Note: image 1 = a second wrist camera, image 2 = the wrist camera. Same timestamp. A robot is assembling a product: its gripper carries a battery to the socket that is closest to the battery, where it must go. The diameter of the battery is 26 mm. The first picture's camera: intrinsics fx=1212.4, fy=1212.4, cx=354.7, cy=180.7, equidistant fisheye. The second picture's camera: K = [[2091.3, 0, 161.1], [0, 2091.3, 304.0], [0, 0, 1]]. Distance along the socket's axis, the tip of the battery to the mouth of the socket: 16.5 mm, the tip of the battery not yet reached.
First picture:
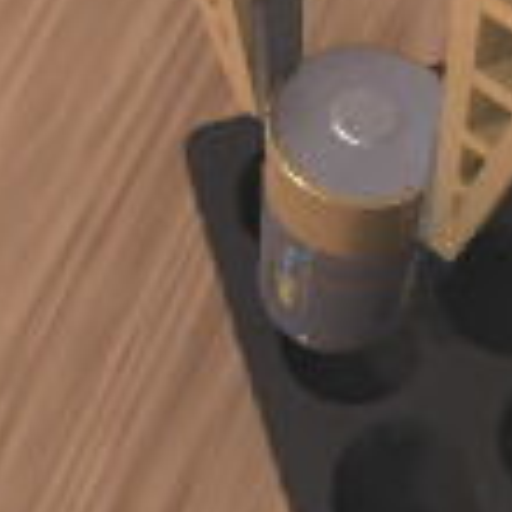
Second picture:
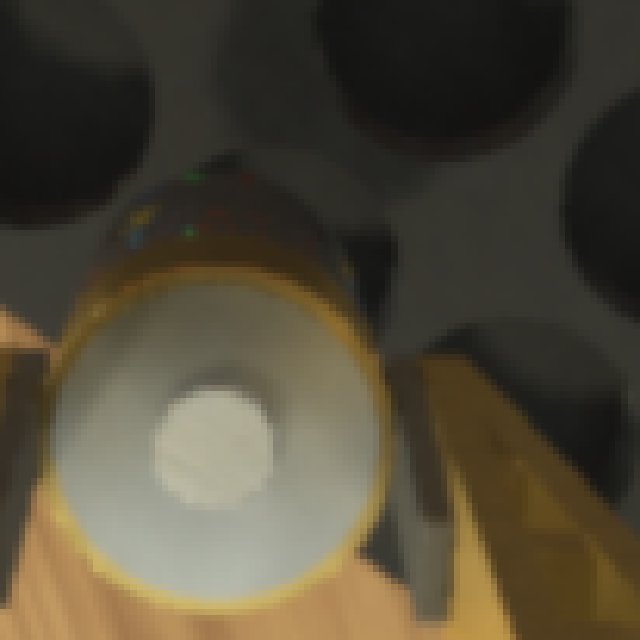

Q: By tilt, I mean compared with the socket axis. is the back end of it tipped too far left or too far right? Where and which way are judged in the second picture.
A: right
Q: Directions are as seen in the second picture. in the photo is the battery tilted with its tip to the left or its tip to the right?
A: left
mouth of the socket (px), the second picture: (270, 272)
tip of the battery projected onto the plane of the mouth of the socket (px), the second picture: (230, 268)
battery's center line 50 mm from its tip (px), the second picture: (215, 444)
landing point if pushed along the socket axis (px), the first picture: (336, 321)
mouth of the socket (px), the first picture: (352, 336)
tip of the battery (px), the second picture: (219, 306)
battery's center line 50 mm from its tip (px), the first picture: (364, 119)
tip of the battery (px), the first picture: (336, 281)
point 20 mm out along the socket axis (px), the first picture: (354, 288)
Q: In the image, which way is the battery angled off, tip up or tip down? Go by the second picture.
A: Tip down
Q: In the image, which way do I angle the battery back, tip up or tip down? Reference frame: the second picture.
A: Tip up
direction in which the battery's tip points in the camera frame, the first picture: [-0.09, 0.50, 0.86]
